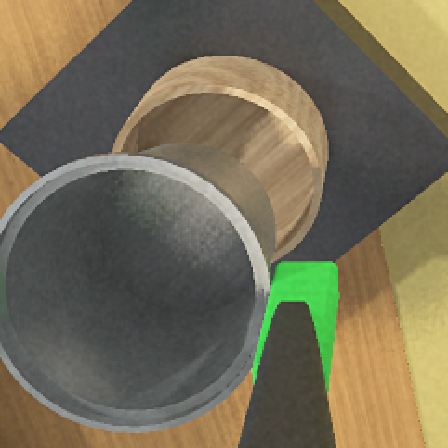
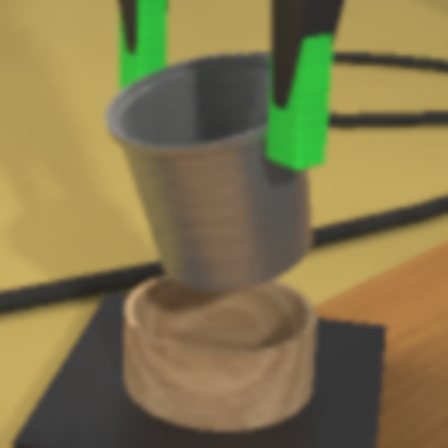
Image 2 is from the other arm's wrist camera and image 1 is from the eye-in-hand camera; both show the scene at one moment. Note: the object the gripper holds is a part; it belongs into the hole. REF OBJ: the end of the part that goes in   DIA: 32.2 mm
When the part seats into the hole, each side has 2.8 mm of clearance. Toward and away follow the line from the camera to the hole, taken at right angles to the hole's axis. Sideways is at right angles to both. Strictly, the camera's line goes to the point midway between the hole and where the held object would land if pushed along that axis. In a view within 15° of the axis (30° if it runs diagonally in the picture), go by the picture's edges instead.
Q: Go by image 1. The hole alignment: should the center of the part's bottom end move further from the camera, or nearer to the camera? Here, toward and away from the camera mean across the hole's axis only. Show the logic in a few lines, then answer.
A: Image 1: leading end at [186, 231], hole at [215, 183]
Image 2: leading end at [235, 245], hole at [220, 309]
Let g be the gap along the axis, d the offset away from image 1's camera, and s the offset to the right in image 1
s ≈ -1.6 mm
In image 1 it looks 9.8 mm out along the axis: 0.49 g + 0.87 d + 0.01 s = 9.8
In image 2 it looks 13.5 mm out along the axis: 0.89 g + 0.11 d + 0.43 s = 13.5
Solving: g = 15.6 mm, d = 2.5 mm
Final answer: nearer
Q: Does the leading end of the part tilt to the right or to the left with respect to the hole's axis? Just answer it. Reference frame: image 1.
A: right
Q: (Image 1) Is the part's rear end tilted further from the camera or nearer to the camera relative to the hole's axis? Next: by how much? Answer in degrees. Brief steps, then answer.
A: If it were straight, the part would be seen about 33° from end-on
It's seen about 20° from end-on
Its rear end leans 33 - 20 = 13° nearer to the camera, so its leading end points further from the camera
Final answer: nearer, 13°
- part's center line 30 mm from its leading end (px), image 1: [136, 285]
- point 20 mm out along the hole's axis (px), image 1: [194, 235]
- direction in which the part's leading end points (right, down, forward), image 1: [0.01, -0.13, 0.99]
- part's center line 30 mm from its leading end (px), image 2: [210, 118]
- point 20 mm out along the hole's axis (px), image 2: [223, 223]
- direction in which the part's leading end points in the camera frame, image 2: [0.20, 0.87, 0.44]
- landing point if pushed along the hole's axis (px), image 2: [233, 312]
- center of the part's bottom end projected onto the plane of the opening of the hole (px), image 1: [203, 190]
